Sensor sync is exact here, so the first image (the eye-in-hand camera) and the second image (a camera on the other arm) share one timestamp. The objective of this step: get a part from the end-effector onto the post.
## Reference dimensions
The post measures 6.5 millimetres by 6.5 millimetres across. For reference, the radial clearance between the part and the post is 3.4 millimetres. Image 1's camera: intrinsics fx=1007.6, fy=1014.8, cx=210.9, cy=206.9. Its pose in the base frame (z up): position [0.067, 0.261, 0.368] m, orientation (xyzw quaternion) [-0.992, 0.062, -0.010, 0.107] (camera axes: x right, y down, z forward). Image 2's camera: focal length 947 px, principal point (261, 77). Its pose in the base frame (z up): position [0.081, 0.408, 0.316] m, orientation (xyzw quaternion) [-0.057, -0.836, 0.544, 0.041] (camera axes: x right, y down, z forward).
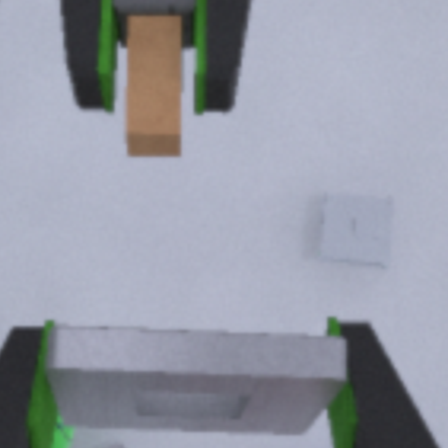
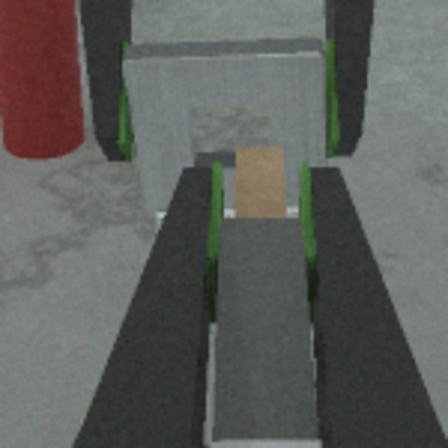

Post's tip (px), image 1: (153, 145)
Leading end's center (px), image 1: (191, 367)
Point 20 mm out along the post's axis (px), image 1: (150, 308)
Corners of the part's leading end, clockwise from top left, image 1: (47, 323), (348, 336), (303, 400), (67, 392)
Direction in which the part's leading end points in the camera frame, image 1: [0.02, -0.92, 0.39]
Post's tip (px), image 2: (259, 166)
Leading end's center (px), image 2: (229, 137)
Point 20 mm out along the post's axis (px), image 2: (257, 87)
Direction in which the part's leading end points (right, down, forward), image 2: [-0.01, 0.57, -0.82]
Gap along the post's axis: 23.8 mm
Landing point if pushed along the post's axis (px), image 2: (227, 235)
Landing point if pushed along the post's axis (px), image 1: (192, 186)
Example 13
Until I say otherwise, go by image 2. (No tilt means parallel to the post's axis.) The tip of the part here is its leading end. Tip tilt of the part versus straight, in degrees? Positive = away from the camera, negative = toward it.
+2°
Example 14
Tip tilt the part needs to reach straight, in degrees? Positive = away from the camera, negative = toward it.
-2°
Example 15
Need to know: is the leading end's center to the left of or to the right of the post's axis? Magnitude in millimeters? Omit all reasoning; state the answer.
Left, 4.5 mm
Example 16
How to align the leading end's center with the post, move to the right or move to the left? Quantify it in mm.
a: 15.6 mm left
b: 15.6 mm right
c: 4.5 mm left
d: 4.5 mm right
d
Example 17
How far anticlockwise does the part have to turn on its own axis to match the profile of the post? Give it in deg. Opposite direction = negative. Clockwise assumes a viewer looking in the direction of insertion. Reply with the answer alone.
3
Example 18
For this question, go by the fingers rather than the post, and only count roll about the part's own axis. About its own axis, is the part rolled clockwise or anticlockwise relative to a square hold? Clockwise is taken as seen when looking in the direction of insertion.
Clockwise
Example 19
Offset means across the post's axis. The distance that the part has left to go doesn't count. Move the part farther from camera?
No
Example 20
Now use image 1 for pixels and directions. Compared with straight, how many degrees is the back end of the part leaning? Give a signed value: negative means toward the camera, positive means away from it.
-2°
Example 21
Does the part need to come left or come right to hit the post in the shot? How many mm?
Left, 5.0 mm
